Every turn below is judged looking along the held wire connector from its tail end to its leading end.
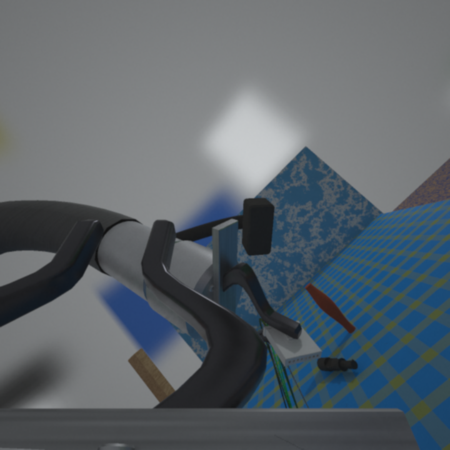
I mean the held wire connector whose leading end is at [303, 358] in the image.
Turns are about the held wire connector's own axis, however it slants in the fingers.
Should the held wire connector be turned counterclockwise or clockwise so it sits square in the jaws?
clockwise
